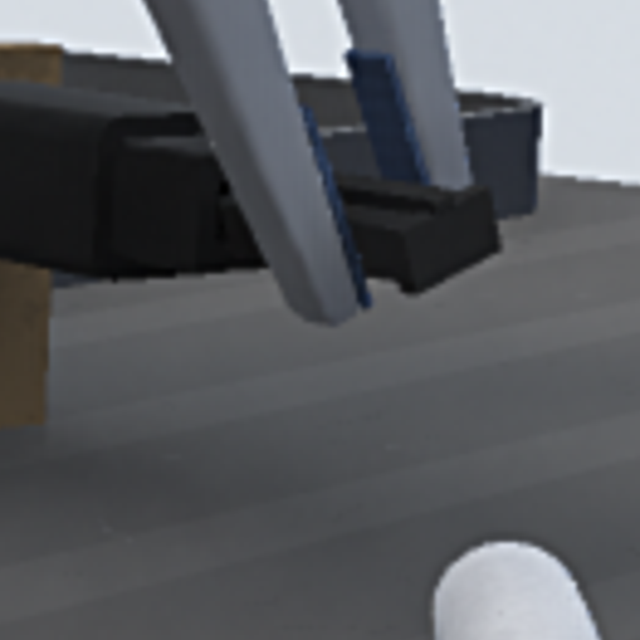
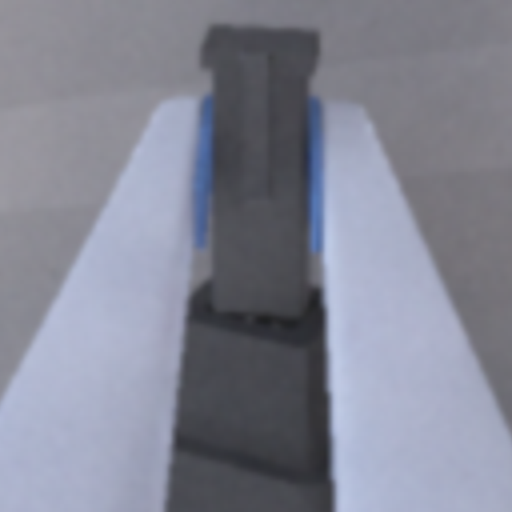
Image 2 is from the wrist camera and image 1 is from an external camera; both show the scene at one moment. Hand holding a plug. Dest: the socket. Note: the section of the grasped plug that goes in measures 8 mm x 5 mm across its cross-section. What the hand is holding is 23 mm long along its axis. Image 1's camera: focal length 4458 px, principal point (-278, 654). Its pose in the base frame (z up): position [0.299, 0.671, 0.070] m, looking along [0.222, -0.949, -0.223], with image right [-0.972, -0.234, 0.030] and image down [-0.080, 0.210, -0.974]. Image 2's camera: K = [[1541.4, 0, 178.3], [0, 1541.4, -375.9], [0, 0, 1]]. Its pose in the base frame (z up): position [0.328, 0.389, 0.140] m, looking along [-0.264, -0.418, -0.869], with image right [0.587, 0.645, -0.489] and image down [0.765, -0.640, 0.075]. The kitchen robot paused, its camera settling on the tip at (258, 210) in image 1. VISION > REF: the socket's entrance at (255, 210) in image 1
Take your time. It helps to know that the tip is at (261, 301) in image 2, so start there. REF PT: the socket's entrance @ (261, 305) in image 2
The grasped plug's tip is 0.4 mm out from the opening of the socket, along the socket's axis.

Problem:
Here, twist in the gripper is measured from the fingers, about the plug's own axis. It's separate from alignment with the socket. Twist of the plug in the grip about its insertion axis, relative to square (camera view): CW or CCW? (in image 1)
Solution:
CW
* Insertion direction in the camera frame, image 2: [0.04, 1.00, 0.06]
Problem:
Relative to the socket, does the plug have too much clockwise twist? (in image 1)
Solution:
No.
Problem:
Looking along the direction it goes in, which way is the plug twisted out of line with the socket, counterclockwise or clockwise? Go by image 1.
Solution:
It's twisted 19° counterclockwise out of line.
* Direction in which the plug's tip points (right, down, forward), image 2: [0.01, 0.99, 0.10]
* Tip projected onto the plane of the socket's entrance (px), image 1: (255, 209)
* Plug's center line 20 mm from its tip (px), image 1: (423, 236)
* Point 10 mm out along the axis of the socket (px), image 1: (340, 224)
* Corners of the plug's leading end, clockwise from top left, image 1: (216, 200), (287, 164), (299, 220), (229, 256)
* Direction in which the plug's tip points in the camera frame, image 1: [-0.56, -0.18, 0.81]
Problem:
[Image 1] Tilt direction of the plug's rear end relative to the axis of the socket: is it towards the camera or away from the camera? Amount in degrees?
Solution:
Towards, 3 deg
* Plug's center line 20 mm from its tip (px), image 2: (261, 77)
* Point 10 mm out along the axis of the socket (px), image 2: (257, 192)
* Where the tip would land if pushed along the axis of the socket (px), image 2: (261, 305)
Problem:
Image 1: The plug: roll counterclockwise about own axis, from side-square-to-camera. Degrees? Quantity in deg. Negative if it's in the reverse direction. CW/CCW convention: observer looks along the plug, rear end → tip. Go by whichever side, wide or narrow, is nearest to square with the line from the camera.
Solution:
29
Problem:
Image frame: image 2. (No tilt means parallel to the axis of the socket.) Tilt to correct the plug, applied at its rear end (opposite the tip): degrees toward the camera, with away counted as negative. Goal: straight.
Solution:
-2°
